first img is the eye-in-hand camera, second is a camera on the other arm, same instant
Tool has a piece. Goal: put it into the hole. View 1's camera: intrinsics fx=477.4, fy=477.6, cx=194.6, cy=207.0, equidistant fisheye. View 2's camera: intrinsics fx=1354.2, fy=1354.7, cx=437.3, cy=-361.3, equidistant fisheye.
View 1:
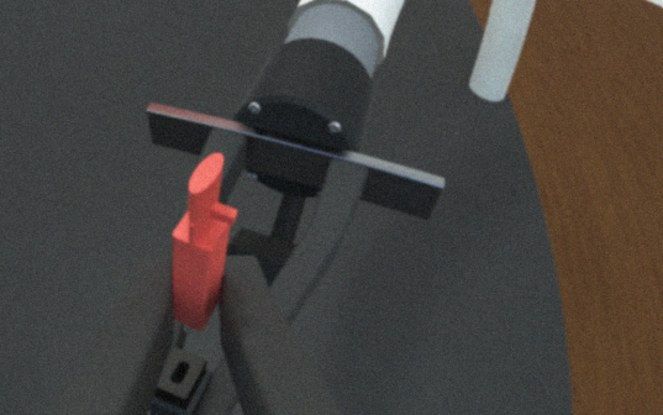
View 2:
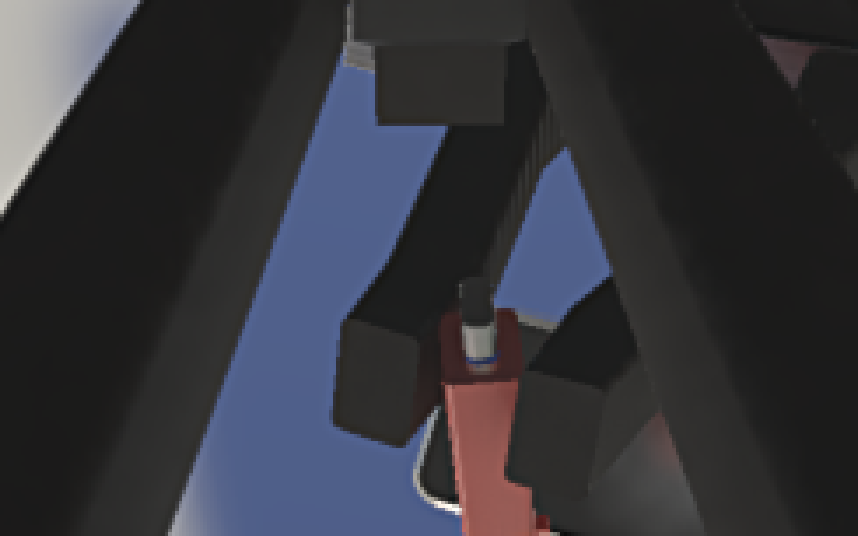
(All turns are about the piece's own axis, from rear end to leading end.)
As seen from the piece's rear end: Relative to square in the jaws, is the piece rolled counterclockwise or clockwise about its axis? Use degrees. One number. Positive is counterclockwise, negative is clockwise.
-26
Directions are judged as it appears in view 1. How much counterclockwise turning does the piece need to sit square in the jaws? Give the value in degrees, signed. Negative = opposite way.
26
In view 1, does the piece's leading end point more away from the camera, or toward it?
Away
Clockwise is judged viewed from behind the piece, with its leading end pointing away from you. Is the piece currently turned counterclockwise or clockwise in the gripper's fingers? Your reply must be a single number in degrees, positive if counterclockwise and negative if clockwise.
-26
